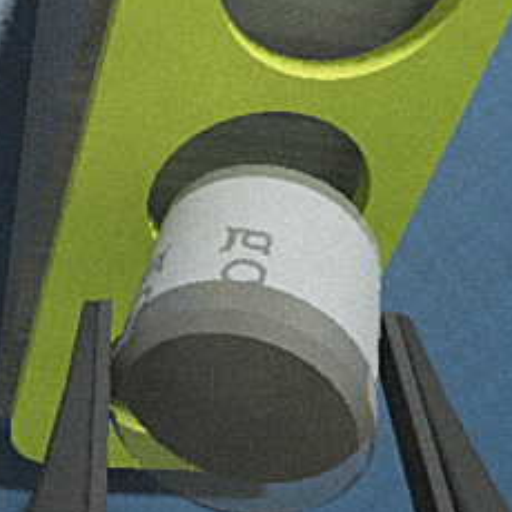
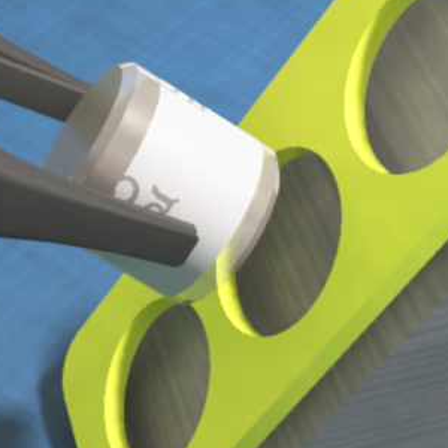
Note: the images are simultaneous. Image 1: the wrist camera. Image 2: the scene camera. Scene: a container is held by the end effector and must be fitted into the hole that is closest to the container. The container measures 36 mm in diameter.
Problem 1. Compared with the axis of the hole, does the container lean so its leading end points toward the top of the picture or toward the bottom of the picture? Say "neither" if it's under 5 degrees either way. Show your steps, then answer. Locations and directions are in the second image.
Leading end at x=230, y=230
30 mm back along its center line: x=105, y=154
If it were straight, that would be at x=105, y=194
The difference has a component of 38.7 px toward the top of the picture
At about 5.22 px/mm, that's 38.7 / 5.22 = 7.4 mm
Its tail end leans asin(7.4 / 30) = 14° that way, so its leading end points toward the bottom of the picture
Answer: Down

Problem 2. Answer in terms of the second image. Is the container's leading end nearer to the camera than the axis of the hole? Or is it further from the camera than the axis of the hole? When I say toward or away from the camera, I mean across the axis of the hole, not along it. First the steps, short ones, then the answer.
The second image: leading end at x=230, y=230, hole at x=275, y=240
The first image: leading end at x=268, y=250, hole at x=259, y=201
Let g be the gap along the axis, d the offset away from the second image's camera, and s the offset downward in the second image
s ≈ 0.5 mm
In the second image it looks 9.2 mm out along the axis: 0.8 g + 0.6 d = 9.2
In the first image it looks -0.8 mm across the axis (right is positive): -0.99 d + 0.14 s = -0.8
Solving: g = 10.8 mm, d = 0.9 mm
Answer: Further

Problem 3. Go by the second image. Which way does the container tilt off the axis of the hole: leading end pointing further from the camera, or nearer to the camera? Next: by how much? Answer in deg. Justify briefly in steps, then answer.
If it were straight, the container would be seen about 55° from end-on
It's seen about 71° from end-on
Its tail end leans 71 - 55 = 16° further from the camera, so its leading end points nearer to the camera
Answer: Nearer, 16 degrees
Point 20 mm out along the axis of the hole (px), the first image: x=284, y=290
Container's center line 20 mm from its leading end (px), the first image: x=251, y=336
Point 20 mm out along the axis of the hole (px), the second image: x=196, y=217
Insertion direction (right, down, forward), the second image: [0.82, 0.25, 0.51]
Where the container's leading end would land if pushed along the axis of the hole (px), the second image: x=272, y=242
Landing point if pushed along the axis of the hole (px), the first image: x=256, y=205
